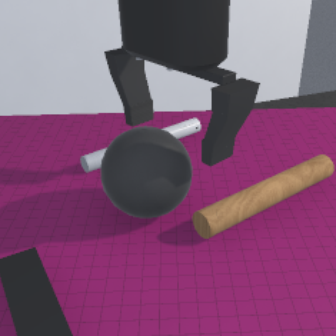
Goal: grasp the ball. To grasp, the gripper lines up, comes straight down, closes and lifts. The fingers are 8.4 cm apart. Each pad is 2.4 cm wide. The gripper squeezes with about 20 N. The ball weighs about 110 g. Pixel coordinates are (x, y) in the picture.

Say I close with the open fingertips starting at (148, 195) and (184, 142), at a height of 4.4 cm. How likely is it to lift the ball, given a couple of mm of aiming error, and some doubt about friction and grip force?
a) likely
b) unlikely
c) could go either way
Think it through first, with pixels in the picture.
Way in: clear.
The fingers overlap it by 2.7 cm from their tips.
Width at the pads: 6.6 cm
Once gripped, the pads press on it about 15° from head-on.
Weight: about 110 g
Center of mass: (146, 172), 1.8 cm horizontally from the middle of where it's gripped
The pads can hold that.
Answer: a
